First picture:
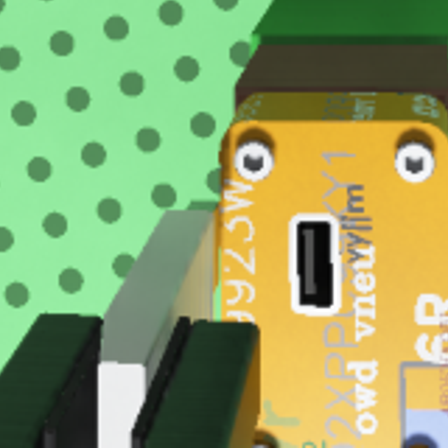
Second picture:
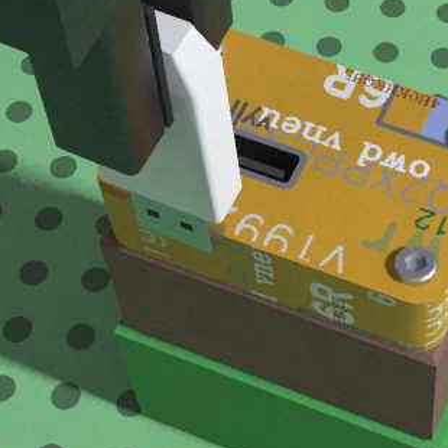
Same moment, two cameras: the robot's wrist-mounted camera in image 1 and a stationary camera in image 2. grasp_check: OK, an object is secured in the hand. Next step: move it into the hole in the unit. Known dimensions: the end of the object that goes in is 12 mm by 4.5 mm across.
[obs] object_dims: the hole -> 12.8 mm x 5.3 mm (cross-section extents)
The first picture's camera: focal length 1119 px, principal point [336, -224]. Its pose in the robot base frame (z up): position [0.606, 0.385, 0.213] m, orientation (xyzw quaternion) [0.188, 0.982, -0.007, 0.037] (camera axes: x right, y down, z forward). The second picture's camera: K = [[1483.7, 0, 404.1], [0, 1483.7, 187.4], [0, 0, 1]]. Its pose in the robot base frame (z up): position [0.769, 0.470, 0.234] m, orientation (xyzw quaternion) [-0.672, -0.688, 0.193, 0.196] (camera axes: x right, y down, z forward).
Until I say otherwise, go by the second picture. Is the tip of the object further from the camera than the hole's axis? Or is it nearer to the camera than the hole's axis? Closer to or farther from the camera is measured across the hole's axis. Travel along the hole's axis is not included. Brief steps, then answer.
The second picture: tip at [182, 227], hole at [255, 157]
The first picture: tip at [205, 240], hole at [314, 264]
Let g be the gap along the axis, d the offset away from the second picture's camera, and s the offset to the right in the second picture
s ≈ -12.4 mm
In the second picture it looks -8.7 mm out along the axis: 0.55 g + 0.83 d + 0.04 s = -8.7
In the first picture it looks 0.4 mm out along the axis: 0.41 g - 0.67 d + 0.62 s = 0.4
Solving: g = 1.7 mm, d = -11.0 mm
Answer: nearer

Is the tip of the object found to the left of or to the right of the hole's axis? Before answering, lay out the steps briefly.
Tip at [182, 227], hole at [255, 157]
Gap along the axis ≈ 1.8 mm
Pushed straight in, it lands at [183, 234]
Its miss has a component of 84.7 px to the left
Scale that way ≈ 6.83 px/mm
Offset = 84.7 / 6.83 = 12.4 mm
Answer: left

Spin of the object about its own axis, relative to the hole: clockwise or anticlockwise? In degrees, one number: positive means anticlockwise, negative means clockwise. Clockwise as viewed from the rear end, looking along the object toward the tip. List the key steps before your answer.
Across its tip, its midline runs from [145, 213] to [219, 242]
Matched to the hole, that would run from [144, 214] to [219, 241]
So it's rolled about 1° clockwise
Answer: -1
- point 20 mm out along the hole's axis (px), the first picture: [300, 330]
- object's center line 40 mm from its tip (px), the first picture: [138, 386]
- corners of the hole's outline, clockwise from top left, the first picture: [296, 221], [331, 221], [333, 307], [298, 306]
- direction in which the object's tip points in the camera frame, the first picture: [0.07, 0.00, 1.00]
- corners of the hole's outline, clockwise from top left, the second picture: [224, 130], [301, 156], [287, 184], [209, 157]
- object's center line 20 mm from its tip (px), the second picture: [164, 151]
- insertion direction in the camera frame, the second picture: [-0.01, 0.53, 0.85]
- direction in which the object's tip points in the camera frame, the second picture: [-0.01, 0.53, 0.85]
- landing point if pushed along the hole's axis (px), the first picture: [207, 235]
